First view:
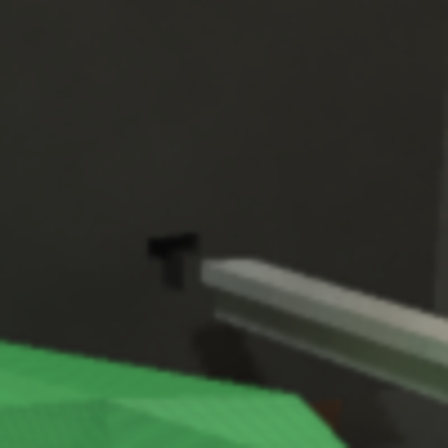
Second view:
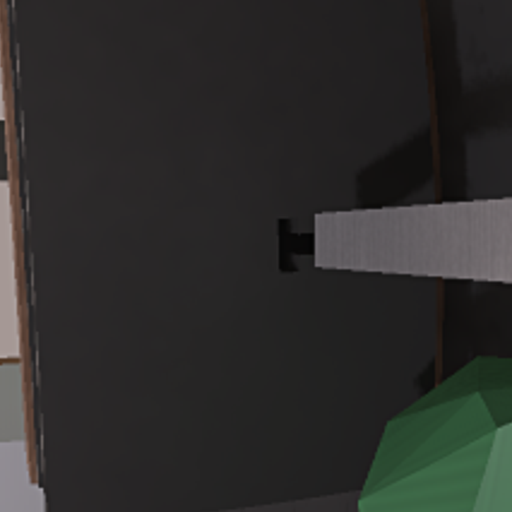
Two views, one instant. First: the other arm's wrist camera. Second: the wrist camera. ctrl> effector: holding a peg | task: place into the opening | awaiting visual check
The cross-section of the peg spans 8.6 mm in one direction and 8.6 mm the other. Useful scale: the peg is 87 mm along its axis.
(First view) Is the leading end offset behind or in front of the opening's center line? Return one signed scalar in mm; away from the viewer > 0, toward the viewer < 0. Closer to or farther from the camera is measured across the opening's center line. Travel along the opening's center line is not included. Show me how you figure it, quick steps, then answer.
The first view: leading end at [223, 288], opening at [173, 264]
The second view: leading end at [338, 240], opening at [303, 244]
Let g be the gap along the axis, d the offset away from the first view's camera, and s the offset downward in the first view
s ≈ 0.6 mm
In the first view it looks 8.4 mm out along the axis: 0.56 g + 0.83 d = 8.4
In the second view it looks -1.8 mm across the axis (down is positive): -0.98 d + 0.19 s = -1.8
Solving: g = 12.1 mm, d = 2.0 mm
Final answer: +2.0
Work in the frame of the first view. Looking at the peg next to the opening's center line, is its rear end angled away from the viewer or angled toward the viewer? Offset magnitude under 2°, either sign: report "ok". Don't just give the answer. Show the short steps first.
If it were straight, the peg would be seen about 36° from end-on
It's seen about 39° from end-on
Its rear end leans 39 - 36 = 3° away from the viewer, so its leading end points toward the viewer
Final answer: away
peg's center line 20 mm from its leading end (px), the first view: [307, 317]
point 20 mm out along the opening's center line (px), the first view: [243, 292]
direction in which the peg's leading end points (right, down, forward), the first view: [-0.47, -0.25, 0.85]
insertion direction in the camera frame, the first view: [-0.41, -0.26, 0.87]
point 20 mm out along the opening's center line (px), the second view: [350, 254]
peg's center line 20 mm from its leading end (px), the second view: [393, 240]
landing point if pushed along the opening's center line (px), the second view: [310, 235]
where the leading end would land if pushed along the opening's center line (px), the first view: [181, 271]
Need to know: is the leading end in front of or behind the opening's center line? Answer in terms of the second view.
behind
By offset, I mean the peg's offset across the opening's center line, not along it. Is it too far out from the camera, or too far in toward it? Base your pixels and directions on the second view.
Too far out from the camera, 1.0 mm.
